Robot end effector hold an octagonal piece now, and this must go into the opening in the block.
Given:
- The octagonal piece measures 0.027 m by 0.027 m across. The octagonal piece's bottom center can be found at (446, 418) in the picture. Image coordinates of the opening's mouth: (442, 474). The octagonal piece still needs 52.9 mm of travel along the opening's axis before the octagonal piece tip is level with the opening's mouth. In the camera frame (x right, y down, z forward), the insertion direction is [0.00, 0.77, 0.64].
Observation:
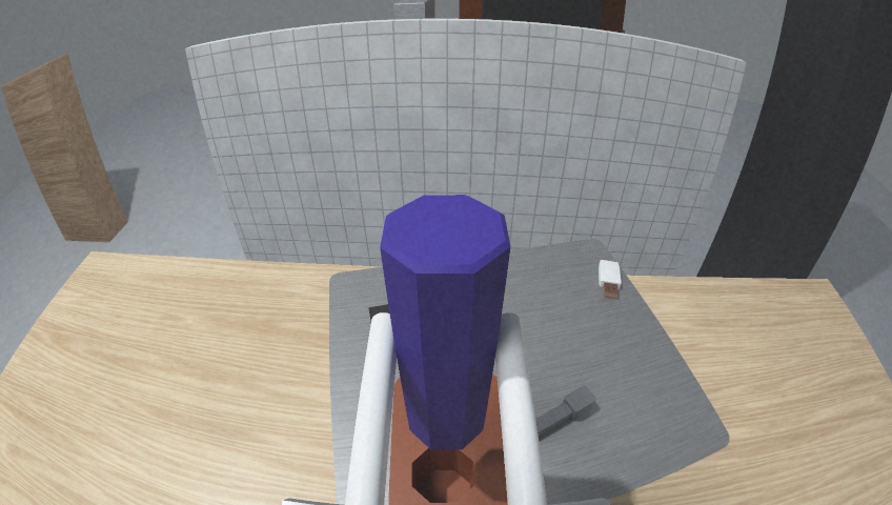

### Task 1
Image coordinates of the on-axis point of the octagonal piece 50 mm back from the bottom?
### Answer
(446, 339)
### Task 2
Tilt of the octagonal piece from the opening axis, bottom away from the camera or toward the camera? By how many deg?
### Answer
Away, 1°
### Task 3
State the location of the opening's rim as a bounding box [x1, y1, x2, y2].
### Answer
[411, 446, 474, 502]
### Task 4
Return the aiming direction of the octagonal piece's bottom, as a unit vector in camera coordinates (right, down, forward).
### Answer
[0.00, 0.76, 0.65]
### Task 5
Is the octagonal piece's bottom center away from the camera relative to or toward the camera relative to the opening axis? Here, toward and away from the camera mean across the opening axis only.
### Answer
Away
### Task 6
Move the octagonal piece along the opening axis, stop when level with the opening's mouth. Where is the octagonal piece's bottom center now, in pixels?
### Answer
(446, 467)
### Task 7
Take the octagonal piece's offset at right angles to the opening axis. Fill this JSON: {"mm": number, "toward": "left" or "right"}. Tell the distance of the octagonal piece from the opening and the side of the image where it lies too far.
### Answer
{"mm": 1.8, "toward": "right"}
